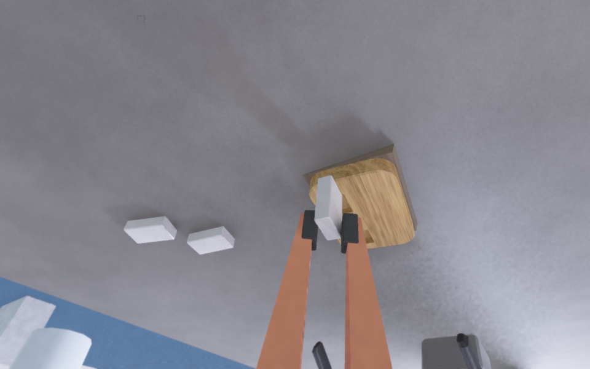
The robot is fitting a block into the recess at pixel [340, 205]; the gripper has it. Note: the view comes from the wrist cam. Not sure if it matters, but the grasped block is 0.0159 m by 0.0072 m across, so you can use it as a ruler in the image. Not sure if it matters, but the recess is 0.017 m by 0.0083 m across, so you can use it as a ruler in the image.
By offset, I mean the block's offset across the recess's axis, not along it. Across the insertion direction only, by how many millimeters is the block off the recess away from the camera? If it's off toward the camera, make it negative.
-16 mm
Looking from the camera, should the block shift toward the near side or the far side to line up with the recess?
Far side
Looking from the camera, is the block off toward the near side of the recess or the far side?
Near side
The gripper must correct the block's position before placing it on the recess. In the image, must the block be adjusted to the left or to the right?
To the right
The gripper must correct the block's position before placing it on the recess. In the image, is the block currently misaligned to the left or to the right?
To the left
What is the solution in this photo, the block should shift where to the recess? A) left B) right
B
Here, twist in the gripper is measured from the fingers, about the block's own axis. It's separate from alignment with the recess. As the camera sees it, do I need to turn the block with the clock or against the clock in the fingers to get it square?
with
